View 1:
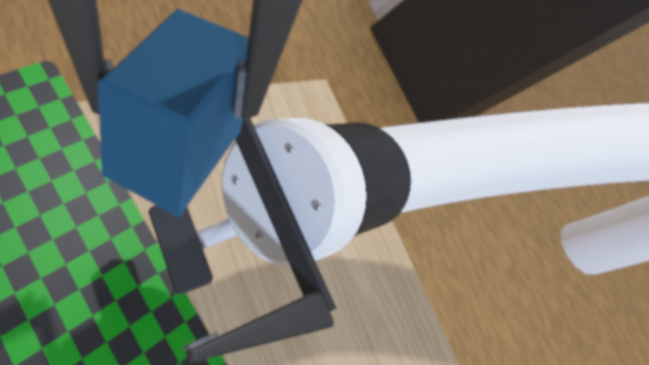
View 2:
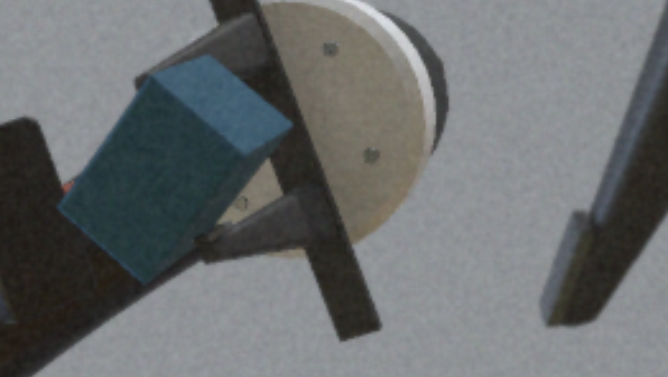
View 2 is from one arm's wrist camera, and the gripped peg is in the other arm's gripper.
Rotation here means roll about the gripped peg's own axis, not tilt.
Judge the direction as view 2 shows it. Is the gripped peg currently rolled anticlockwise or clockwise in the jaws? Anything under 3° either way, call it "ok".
Anticlockwise
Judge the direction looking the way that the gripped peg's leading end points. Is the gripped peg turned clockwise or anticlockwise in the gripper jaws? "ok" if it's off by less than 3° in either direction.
Clockwise
